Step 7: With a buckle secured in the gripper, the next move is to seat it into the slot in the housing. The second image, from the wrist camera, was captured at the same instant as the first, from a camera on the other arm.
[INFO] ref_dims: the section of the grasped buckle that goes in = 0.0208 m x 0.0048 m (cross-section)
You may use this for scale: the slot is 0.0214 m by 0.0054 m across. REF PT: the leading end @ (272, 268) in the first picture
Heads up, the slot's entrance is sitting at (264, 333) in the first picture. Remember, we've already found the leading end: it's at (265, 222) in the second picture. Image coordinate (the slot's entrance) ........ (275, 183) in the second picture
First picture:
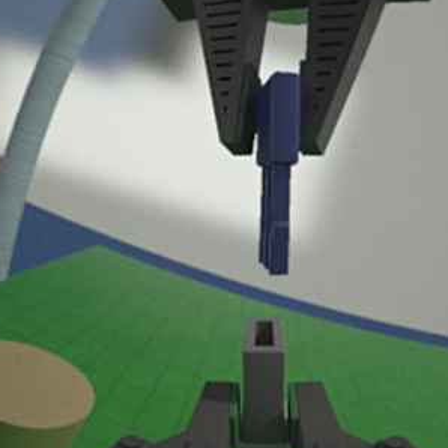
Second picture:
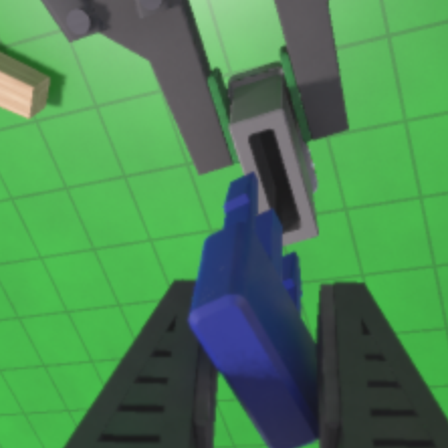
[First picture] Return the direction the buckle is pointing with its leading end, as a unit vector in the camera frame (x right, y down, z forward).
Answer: [-0.03, 1.00, -0.09]
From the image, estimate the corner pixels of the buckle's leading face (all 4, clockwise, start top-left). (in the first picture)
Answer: (258, 262), (274, 262), (288, 275), (269, 275)
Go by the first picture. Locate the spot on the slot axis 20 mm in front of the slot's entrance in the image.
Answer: (264, 265)
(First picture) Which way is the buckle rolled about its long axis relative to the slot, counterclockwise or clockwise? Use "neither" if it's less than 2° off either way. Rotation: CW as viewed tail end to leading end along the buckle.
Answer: counterclockwise
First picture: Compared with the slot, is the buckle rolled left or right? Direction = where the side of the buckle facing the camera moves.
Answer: right
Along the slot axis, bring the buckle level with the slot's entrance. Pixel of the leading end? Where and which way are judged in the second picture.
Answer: (265, 185)
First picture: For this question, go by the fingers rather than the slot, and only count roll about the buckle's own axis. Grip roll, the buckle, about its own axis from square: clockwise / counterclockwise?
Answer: counterclockwise
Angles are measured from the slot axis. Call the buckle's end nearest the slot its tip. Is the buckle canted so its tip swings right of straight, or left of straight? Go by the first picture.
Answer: Left
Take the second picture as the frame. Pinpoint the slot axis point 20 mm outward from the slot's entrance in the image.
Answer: (277, 221)
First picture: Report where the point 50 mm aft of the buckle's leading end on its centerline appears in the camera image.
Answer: (277, 87)
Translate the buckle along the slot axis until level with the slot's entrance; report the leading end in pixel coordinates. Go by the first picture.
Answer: (271, 333)
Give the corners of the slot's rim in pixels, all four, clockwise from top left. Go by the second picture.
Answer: (246, 135), (273, 127), (303, 228), (278, 235)
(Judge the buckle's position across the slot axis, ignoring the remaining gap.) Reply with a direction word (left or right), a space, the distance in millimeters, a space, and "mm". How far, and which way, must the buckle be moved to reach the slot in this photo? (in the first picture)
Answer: left 2 mm
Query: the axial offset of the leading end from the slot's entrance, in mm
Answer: 19 mm
